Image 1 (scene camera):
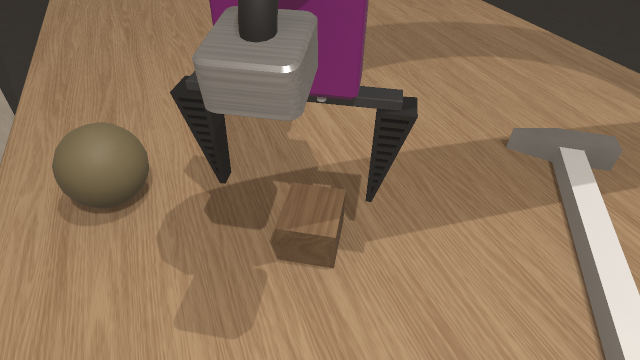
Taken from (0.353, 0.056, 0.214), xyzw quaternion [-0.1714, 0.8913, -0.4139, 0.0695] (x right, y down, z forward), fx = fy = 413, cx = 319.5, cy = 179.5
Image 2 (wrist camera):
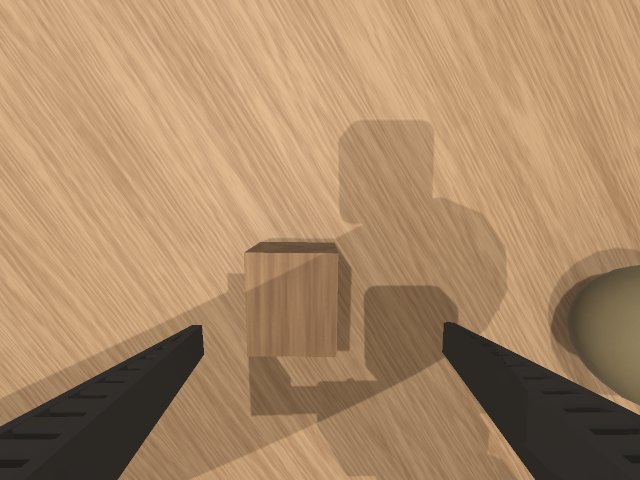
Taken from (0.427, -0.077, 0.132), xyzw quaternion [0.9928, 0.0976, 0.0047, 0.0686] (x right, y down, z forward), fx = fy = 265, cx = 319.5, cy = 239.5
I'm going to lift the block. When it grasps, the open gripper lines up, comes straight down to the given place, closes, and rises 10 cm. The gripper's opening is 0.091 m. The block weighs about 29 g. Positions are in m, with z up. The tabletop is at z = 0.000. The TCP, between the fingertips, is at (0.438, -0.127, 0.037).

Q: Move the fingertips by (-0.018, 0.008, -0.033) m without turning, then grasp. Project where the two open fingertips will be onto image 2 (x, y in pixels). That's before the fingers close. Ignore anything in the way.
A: (198, 284) and (381, 282)

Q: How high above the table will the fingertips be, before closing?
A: 0.005 m

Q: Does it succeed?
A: Yes
